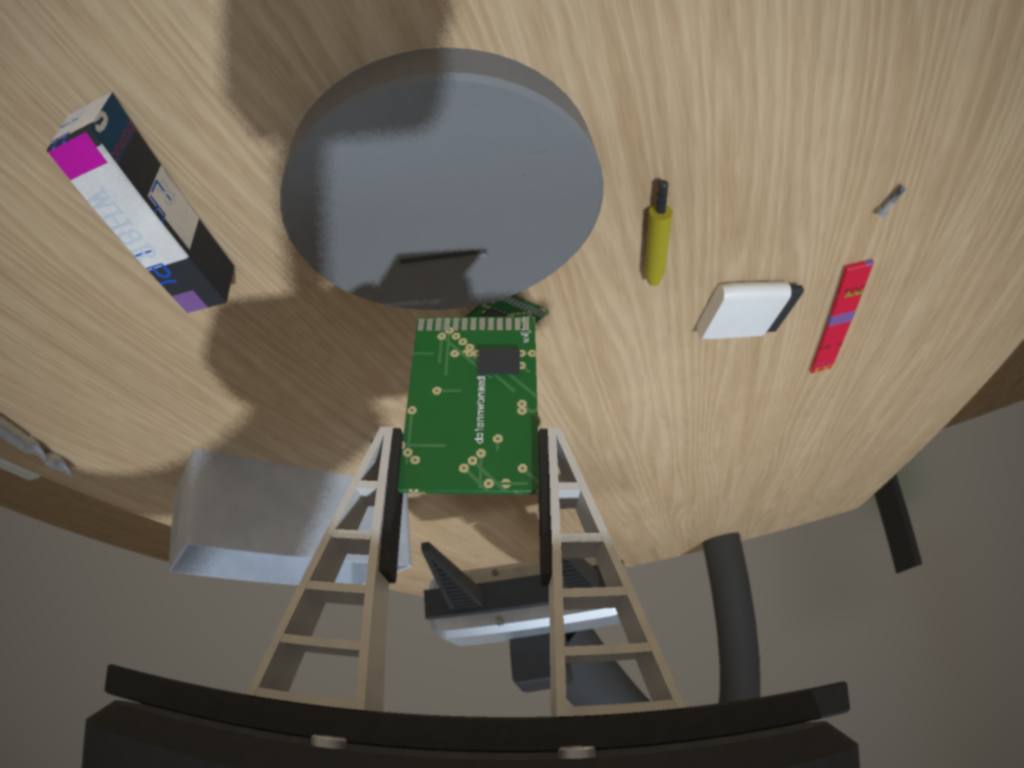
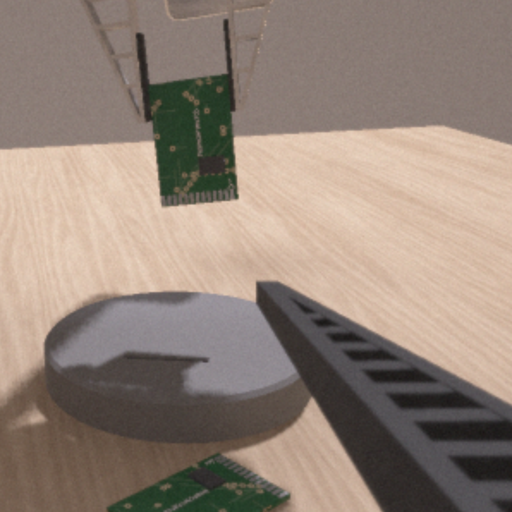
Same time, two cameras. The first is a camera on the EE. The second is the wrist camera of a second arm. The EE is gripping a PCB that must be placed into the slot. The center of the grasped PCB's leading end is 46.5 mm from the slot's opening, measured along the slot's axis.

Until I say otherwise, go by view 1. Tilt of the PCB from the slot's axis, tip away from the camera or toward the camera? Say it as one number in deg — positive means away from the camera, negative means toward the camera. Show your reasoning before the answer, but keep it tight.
If it were straight, the PCB would be seen about 55° from end-on
It's seen about 50° from end-on
Its rear end leans 55 - 50 = 5° toward the camera, so its tip points away from the camera
So: 5
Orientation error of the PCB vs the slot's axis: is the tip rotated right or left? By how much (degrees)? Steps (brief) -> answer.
Tip at [476, 318]
30 mm back along its center line: [470, 434]
If it were straight, that would be at [488, 438]
The difference has a component of 17.7 px left
At about 4.93 px/mm, that's 17.7 / 4.93 = 3.6 mm
Its rear end leans asin(3.6 / 30) = 7° that way, so its tip points right
So: 7° right
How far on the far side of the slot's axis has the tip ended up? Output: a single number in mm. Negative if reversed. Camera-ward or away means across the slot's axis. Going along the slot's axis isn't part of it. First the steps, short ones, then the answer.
View 1: tip at [476, 318], slot at [442, 257]
View 2: tip at [199, 203], slot at [166, 358]
Let g be the gap along the axis, d the offset away from view 1's camera, and s the offset to the right in view 1
s ≈ 7.7 mm
In view 1 it looks 14.5 mm out along the axis: 0.75 g + 0.66 d - 0.02 s = 14.5
In view 2 it looks 54.6 mm out along the axis: 0.9 g - 0.42 d - 0.06 s = 54.6
Solving: g = 46.7 mm, d = -30.9 mm
So: -30.9
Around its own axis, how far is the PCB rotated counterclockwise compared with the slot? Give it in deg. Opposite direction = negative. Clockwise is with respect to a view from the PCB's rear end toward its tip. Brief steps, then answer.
Across its tip, its midline runs from [417, 319] to [534, 318]
Matched to the slot, that would run from [418, 320] to [534, 317]
So it's rolled about 2° clockwise
So: -2
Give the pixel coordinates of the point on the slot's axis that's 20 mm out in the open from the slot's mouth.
[445, 307]
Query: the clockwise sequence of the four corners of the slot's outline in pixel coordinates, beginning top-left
[398, 260], [485, 250], [485, 255], [400, 265]
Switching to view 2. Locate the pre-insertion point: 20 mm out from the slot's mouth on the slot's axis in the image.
[166, 303]
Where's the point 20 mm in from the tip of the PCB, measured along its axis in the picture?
[194, 146]
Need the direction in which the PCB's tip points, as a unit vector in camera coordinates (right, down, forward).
[0.13, 0.96, 0.24]
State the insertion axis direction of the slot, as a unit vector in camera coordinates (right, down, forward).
[0.04, 0.94, 0.35]
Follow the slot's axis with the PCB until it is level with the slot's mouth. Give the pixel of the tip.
[197, 324]
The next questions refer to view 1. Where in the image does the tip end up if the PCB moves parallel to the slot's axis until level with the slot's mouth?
[462, 184]
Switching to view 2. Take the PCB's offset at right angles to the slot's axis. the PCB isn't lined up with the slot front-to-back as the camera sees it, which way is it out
back, away from the camera
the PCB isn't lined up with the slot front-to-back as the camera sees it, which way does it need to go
forward, toward the camera
